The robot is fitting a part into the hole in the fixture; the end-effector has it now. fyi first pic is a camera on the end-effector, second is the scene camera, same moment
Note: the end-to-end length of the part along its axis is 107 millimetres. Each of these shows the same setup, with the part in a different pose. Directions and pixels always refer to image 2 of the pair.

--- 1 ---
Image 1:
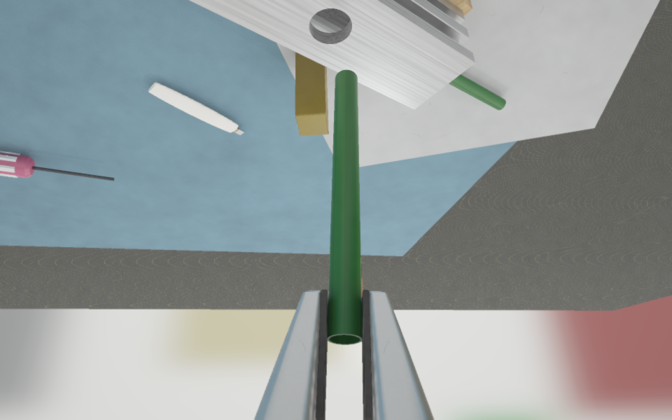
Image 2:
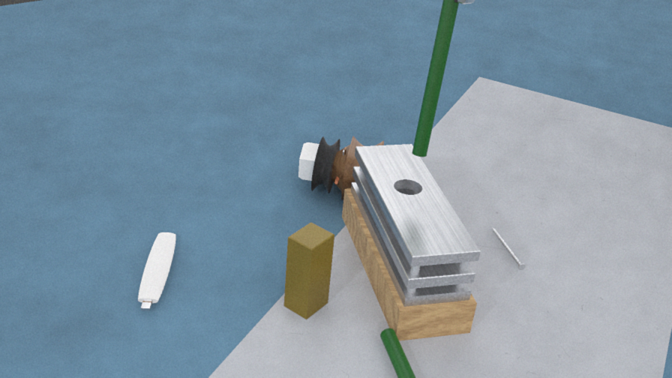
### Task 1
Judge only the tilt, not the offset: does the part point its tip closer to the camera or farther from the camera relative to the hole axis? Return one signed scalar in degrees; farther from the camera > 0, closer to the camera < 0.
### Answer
-10

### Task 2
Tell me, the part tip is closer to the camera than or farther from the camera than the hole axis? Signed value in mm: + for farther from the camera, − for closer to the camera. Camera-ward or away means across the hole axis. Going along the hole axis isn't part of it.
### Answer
-4.6

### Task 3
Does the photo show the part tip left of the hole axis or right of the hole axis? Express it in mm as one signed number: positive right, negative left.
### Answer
3.7

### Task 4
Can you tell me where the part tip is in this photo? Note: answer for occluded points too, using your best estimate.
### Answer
[419, 154]

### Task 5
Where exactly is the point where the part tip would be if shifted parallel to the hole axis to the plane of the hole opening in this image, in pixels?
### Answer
[413, 191]

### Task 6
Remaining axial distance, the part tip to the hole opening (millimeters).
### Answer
27.8 mm

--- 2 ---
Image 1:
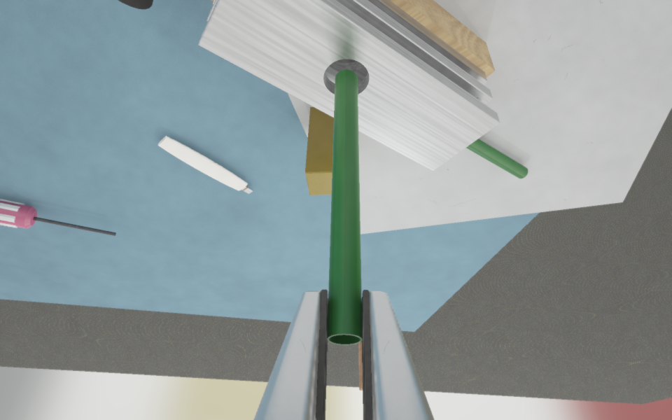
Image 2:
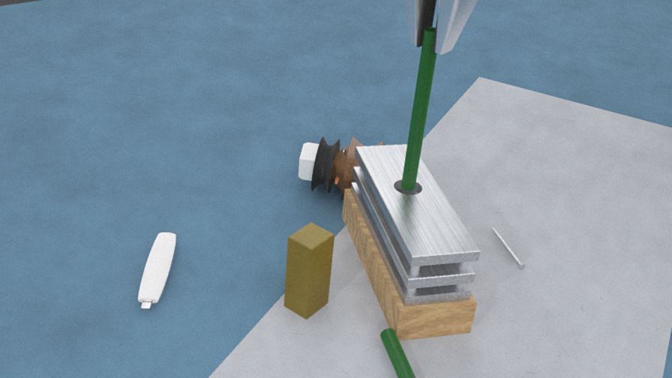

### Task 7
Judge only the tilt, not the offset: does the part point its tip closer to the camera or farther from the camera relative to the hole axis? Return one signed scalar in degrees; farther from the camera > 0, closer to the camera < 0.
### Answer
0

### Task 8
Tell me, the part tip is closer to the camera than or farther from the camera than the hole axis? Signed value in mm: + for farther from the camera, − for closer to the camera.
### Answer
0.0

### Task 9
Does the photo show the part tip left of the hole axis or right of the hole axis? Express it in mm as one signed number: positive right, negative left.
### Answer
0.0

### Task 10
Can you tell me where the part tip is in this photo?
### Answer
[408, 186]

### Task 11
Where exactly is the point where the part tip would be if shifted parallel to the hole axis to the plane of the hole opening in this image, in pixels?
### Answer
[408, 187]

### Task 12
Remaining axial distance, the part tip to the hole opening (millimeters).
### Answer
0.1 mm

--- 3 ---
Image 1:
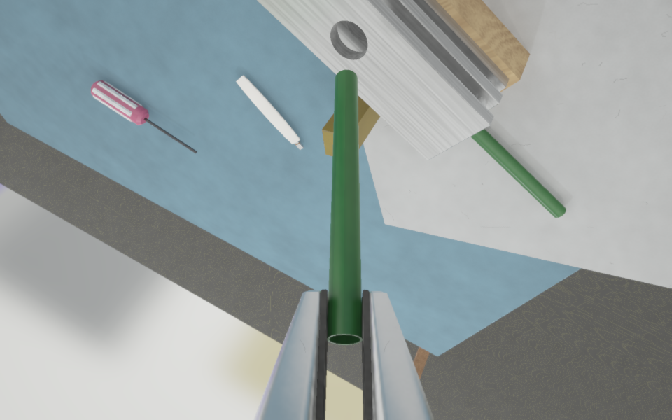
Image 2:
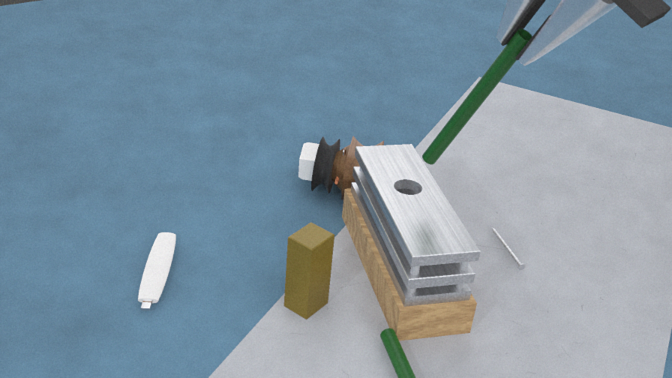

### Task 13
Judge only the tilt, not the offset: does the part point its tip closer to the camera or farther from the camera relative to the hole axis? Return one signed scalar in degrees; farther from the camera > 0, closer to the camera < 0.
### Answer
15

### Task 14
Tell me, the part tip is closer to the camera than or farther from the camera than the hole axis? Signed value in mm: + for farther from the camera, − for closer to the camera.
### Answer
-5.5

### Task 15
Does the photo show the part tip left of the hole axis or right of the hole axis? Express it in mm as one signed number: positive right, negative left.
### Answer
10.1

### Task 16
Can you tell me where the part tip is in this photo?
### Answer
[428, 158]

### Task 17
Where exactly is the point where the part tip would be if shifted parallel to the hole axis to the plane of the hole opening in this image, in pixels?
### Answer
[422, 193]

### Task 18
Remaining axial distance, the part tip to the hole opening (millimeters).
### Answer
26.2 mm
